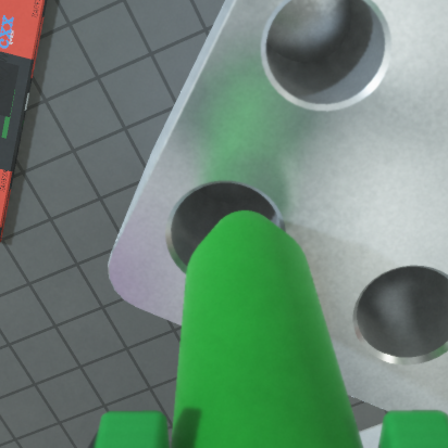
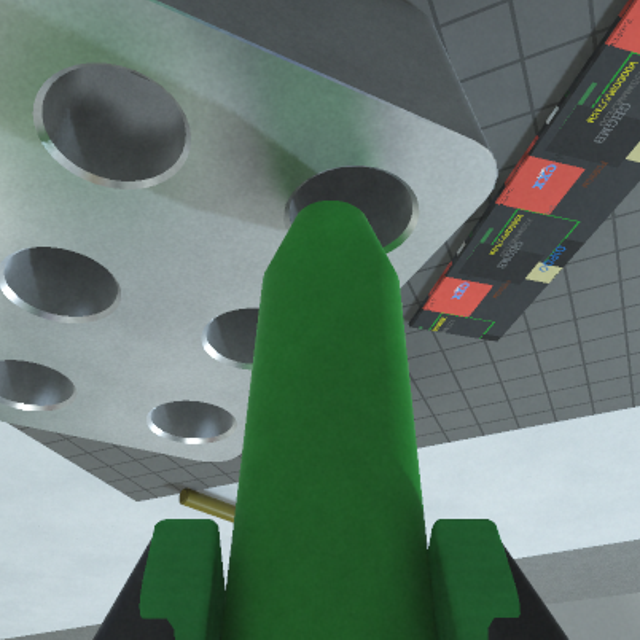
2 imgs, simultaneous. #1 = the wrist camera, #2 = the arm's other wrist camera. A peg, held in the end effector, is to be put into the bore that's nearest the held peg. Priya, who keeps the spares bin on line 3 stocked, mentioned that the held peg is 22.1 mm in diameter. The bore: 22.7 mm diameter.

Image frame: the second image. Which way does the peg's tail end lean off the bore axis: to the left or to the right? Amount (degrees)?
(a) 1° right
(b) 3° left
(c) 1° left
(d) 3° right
b

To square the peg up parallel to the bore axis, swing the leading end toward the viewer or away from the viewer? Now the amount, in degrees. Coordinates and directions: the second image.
away, 2°

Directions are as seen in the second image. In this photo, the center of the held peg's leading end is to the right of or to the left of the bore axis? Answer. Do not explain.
left
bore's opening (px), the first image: (225, 235)
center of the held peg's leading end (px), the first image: (244, 241)
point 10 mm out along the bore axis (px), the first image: (223, 264)
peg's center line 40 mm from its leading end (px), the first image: (260, 398)
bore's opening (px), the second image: (351, 217)
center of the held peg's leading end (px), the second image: (330, 226)
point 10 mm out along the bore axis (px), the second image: (355, 259)
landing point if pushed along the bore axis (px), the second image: (330, 218)
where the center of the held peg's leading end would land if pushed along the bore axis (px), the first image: (244, 235)
